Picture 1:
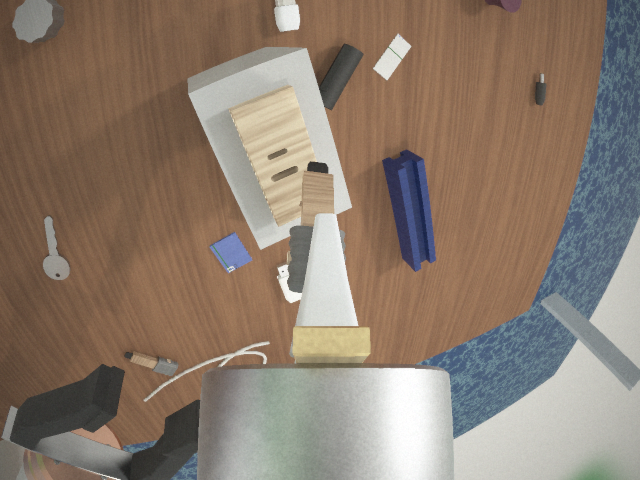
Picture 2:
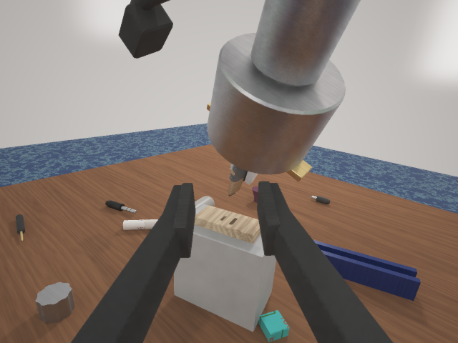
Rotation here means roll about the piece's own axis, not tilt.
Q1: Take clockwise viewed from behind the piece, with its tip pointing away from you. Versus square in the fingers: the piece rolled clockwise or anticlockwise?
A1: Clockwise
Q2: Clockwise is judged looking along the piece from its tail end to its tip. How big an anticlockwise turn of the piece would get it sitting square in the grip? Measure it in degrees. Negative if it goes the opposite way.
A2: 11
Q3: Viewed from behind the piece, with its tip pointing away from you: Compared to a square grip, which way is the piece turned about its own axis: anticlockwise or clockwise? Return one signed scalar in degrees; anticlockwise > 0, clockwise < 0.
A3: -11
